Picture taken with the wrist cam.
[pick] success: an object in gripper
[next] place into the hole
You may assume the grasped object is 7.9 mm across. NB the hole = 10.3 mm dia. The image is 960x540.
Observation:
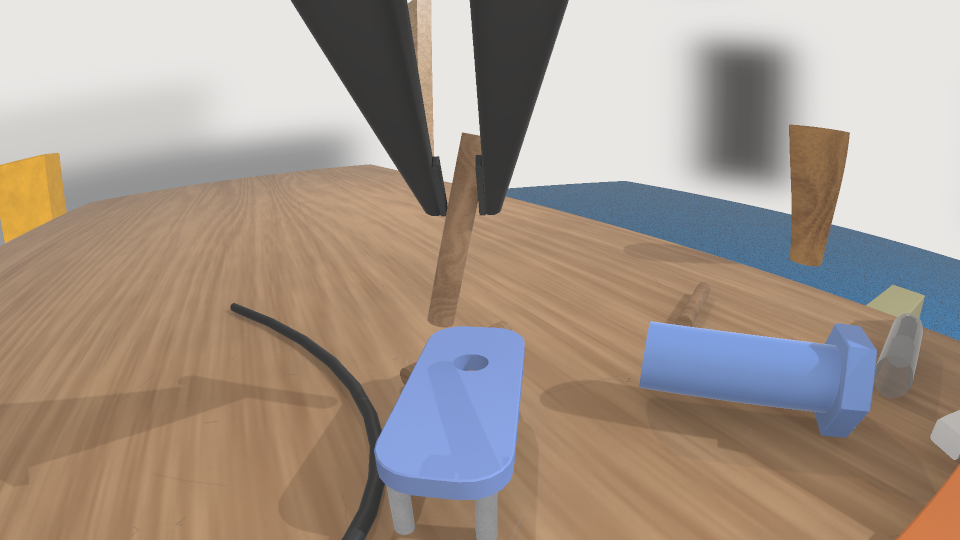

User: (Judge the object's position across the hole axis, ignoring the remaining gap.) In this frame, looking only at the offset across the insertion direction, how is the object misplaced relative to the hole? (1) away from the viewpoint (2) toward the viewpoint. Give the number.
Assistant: 1
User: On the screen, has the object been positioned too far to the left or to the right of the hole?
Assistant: It has been positioned too far to the left.
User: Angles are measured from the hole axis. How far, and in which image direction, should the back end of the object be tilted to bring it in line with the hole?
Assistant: 12° to the left
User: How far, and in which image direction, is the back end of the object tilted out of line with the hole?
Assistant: 12° to the right
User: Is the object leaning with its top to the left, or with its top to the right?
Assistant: Top to the right
